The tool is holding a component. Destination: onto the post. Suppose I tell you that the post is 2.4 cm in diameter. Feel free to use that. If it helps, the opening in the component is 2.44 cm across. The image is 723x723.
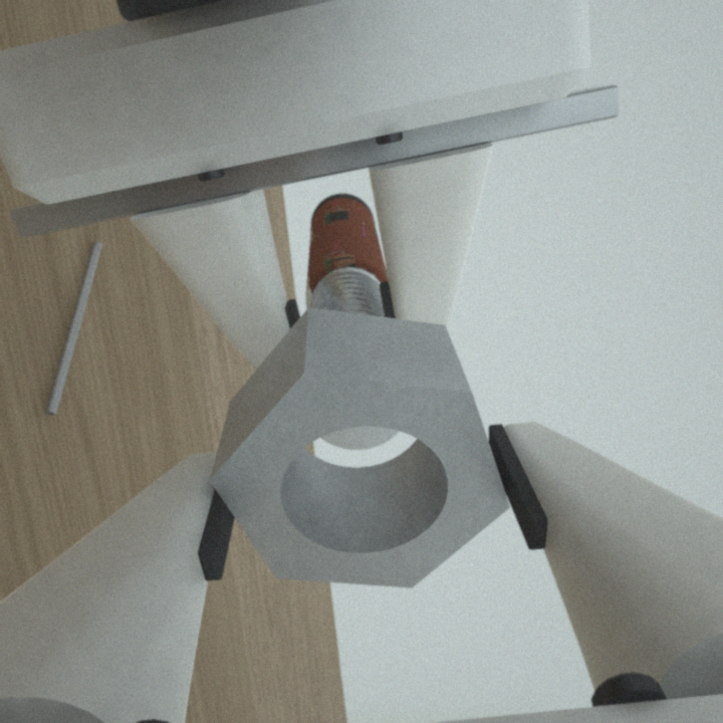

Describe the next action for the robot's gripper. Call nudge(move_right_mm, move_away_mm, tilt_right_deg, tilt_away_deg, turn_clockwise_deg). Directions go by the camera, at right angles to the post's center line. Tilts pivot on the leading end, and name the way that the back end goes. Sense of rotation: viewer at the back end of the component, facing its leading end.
nudge(0.1, 16.1, 0, 0, 0)
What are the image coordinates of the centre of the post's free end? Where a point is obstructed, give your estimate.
(358, 411)
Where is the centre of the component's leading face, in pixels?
(358, 413)
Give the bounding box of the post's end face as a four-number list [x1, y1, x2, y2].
[310, 370, 406, 449]
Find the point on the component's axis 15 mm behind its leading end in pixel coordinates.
(362, 469)
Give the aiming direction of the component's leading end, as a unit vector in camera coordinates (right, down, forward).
[-0.05, -0.50, 0.87]
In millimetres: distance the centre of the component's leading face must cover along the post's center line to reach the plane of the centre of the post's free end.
24 mm
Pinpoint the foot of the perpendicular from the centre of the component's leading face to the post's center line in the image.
(364, 482)
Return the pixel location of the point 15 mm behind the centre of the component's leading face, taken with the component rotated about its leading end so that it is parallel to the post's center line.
(363, 469)
